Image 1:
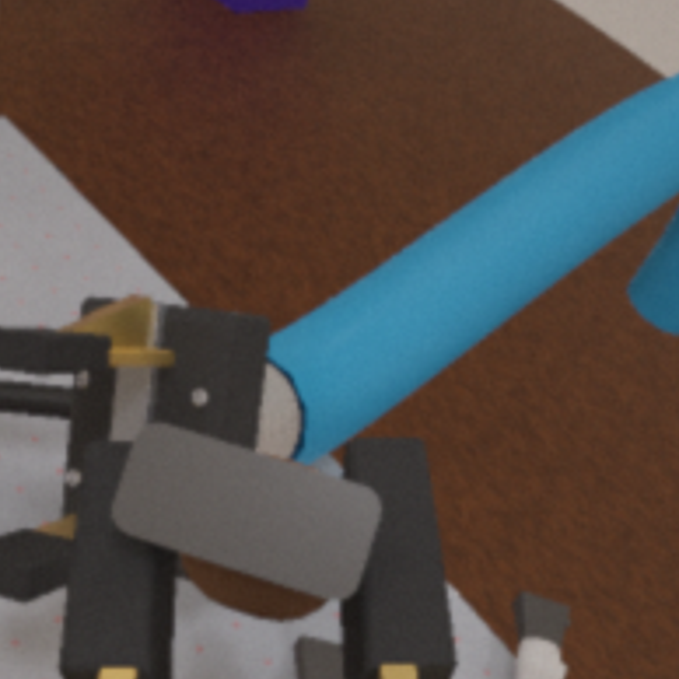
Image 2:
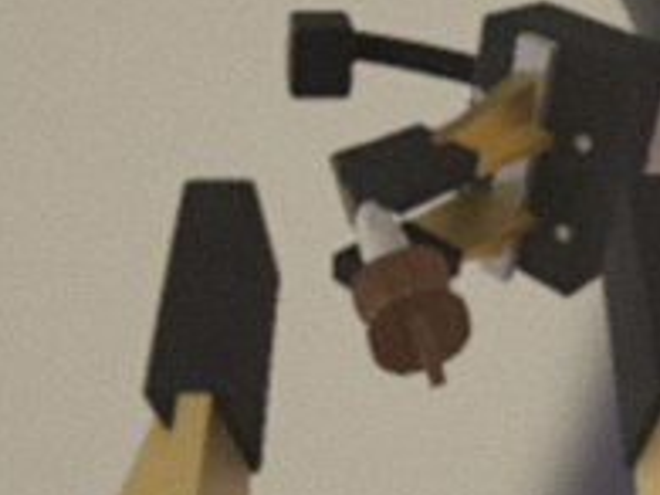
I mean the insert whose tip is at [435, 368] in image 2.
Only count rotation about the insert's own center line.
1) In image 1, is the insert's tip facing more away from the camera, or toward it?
Away

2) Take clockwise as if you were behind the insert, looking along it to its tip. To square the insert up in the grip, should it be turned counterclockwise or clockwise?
Counterclockwise

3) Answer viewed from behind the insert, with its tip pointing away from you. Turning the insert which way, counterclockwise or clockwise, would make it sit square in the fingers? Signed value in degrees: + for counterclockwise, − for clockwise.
19
